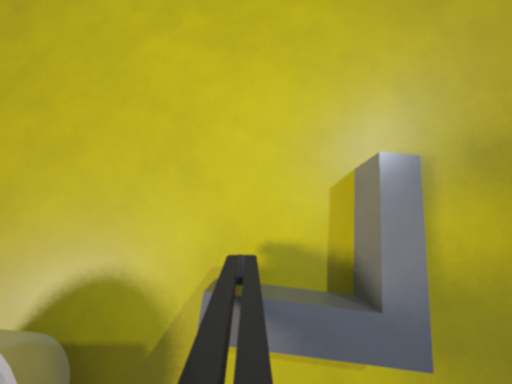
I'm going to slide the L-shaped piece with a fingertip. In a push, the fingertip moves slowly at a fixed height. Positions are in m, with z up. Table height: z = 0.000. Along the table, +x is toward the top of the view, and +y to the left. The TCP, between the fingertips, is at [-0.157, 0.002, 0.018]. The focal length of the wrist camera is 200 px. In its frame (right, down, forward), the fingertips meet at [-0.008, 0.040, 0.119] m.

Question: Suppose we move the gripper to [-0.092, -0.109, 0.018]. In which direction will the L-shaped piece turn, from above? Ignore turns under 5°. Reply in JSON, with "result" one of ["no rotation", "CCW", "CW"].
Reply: {"result": "CW"}

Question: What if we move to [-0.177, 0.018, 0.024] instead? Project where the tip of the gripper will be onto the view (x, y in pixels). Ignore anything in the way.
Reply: [210, 296]

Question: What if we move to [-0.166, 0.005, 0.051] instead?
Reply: [226, 289]

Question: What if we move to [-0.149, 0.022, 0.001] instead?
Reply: [214, 243]

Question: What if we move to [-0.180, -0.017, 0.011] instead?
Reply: [273, 296]

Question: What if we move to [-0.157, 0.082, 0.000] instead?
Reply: [128, 255]
